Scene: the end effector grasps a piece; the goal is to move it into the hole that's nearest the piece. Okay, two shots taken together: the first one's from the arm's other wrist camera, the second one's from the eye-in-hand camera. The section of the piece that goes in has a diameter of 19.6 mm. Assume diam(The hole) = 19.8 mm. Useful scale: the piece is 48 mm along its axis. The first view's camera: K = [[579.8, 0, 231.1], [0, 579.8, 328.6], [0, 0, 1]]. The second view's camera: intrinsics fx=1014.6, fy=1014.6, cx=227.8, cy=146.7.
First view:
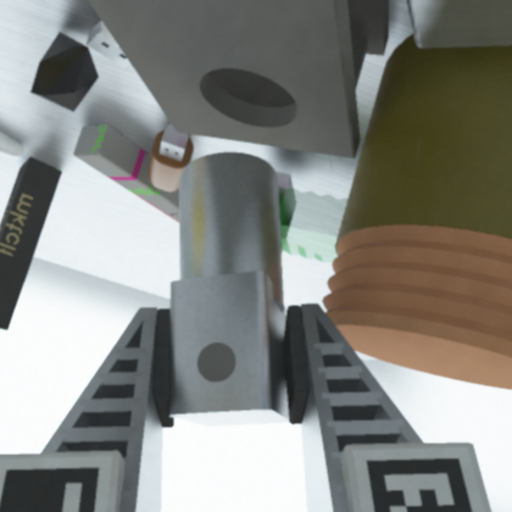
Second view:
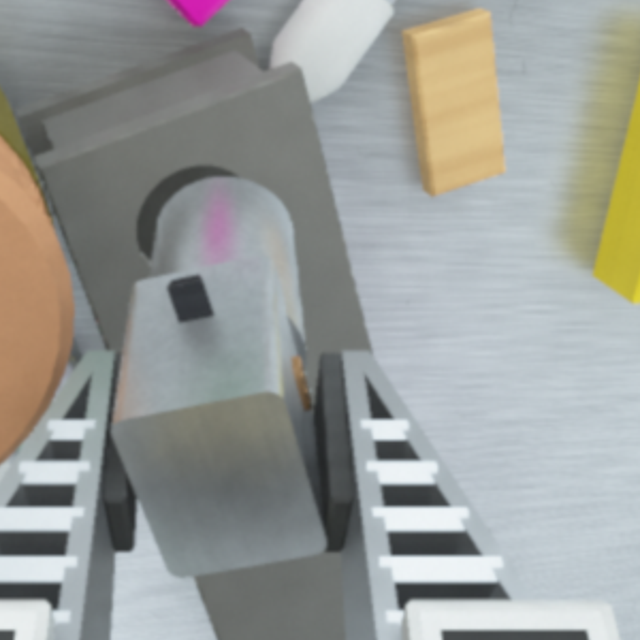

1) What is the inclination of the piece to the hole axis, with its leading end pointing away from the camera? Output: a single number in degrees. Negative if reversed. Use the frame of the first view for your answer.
10
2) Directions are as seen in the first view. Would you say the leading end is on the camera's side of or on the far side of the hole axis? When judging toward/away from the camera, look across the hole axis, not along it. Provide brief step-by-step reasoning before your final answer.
The first view: leading end at x=228, y=177, hole at x=248, y=100
The second view: leading end at x=224, y=233, hole at x=197, y=224
Let g be the gap along the axis, d the offset away from the first view's camera, and s the offset to the right in the first view
s ≈ 0.7 mm
In the first view it looks 14.8 mm out along the axis: 0.88 g + 0.47 d = 14.8
In the second view it looks 3.2 mm out along the axis: 0.48 g - 0.69 d - 0.54 s = 3.2
Solving: g = 14.3 mm, d = 4.7 mm
Answer: Far side
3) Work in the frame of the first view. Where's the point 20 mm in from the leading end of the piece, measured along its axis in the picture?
x=231, y=271
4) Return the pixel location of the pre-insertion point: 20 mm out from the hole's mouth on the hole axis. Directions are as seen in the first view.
x=219, y=195
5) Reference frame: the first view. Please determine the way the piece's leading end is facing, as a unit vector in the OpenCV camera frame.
[-0.03, -0.97, 0.26]
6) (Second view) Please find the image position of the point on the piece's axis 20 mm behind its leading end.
x=223, y=319
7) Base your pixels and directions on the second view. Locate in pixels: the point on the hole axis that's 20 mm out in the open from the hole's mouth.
x=237, y=280
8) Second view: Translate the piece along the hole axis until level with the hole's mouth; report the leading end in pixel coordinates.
x=196, y=196
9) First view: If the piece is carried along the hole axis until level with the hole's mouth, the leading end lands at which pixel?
x=248, y=112
